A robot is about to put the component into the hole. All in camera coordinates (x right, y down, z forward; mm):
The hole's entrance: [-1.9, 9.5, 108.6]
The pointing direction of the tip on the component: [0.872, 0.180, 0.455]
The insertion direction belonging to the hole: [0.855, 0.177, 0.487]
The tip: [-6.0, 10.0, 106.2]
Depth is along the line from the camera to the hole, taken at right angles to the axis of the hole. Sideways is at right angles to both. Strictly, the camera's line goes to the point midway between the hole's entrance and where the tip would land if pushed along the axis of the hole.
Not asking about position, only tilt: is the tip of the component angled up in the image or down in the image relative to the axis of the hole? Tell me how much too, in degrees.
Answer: 0°

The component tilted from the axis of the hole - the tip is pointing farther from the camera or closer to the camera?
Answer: closer

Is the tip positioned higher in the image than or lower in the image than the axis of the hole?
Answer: lower
